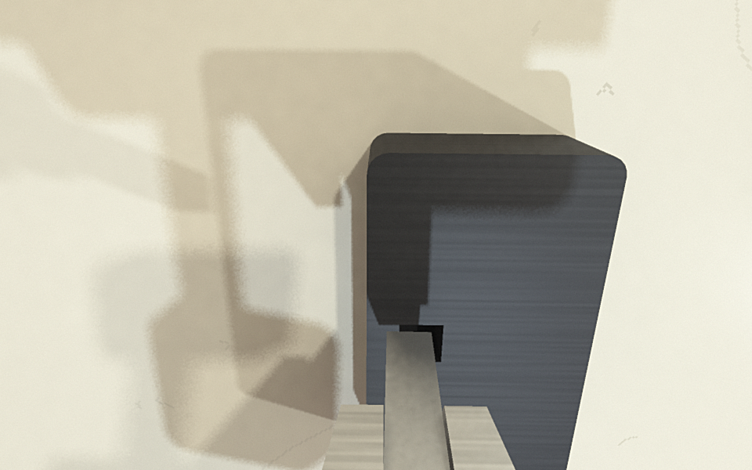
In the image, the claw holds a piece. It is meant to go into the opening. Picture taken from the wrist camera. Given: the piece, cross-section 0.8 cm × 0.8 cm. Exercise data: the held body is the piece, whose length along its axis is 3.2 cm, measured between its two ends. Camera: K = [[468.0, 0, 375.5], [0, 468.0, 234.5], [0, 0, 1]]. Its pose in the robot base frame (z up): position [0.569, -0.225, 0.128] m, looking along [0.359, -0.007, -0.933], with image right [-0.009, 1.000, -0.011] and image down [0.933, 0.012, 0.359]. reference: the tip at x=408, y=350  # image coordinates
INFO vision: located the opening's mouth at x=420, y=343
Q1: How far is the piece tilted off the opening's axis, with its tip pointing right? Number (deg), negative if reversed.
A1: 1.3
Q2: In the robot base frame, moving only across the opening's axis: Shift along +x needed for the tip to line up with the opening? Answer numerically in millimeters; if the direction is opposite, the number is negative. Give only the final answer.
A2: 3.8
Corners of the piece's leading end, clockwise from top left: x=386, y=331, x=431, y=332, x=429, y=369, x=386, y=368
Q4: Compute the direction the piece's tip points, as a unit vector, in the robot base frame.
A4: [0.00, 0.02, -1.00]
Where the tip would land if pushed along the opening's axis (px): x=406, y=327
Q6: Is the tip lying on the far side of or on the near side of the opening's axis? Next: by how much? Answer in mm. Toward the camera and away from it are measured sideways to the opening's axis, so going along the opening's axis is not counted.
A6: 4.2 mm to the near side
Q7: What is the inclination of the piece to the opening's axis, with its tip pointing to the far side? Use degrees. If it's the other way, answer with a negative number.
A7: 0.3
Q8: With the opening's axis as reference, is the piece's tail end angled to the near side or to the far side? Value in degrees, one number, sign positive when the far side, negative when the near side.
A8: -0.3
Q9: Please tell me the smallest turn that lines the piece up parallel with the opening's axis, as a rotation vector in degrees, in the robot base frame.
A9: [-1, 0, 0]
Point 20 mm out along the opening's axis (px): x=430, y=415
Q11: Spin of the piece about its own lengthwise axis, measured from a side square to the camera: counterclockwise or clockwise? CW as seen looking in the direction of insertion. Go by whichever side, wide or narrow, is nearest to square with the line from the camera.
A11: Clockwise
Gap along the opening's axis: 7.8 mm
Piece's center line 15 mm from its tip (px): x=411, y=408
